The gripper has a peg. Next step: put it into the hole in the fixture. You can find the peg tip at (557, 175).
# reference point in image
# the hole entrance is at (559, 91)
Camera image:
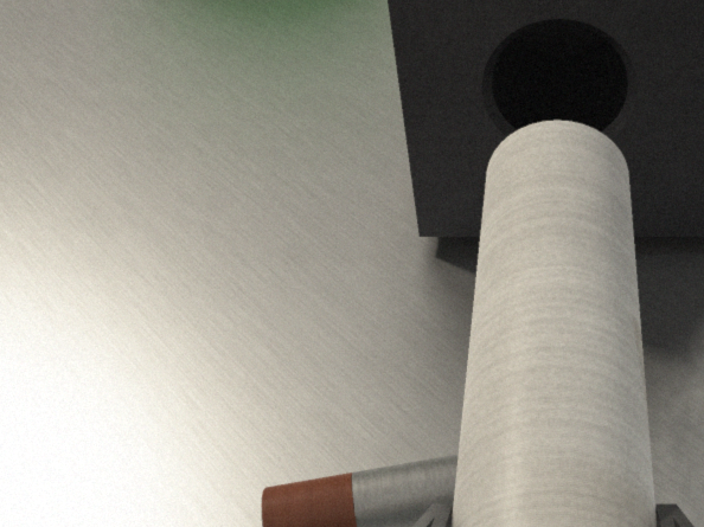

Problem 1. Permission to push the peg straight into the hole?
Yes. It's lined up and straight, so push it straight in.
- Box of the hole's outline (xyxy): [491, 28, 628, 148]
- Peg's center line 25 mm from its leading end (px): (557, 259)
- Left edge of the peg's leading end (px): (497, 174)
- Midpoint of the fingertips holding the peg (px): (554, 521)
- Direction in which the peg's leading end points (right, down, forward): [0.00, -0.68, 0.73]
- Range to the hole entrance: 21.9 cm
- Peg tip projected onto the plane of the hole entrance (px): (559, 91)
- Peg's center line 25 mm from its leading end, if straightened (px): (556, 258)
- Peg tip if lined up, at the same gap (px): (558, 175)
